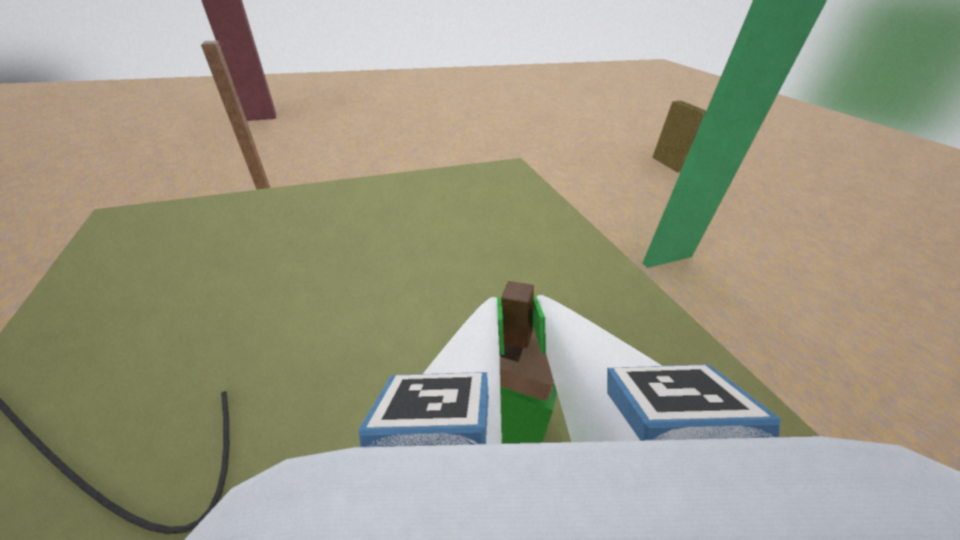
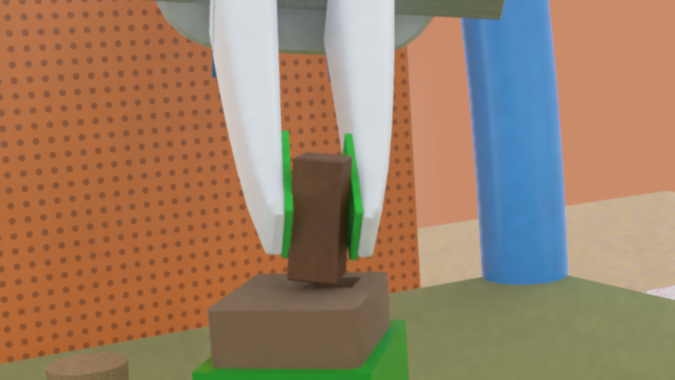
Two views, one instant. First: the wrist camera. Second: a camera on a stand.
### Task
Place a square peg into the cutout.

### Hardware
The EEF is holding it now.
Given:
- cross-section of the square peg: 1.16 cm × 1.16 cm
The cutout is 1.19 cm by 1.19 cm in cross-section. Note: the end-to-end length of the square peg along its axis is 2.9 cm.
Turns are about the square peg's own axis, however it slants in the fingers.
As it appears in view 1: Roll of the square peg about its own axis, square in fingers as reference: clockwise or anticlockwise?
Clockwise

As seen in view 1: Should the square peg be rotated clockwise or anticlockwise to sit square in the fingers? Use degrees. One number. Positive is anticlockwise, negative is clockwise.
18

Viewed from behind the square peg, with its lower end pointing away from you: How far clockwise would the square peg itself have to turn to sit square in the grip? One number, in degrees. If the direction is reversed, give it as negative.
-18
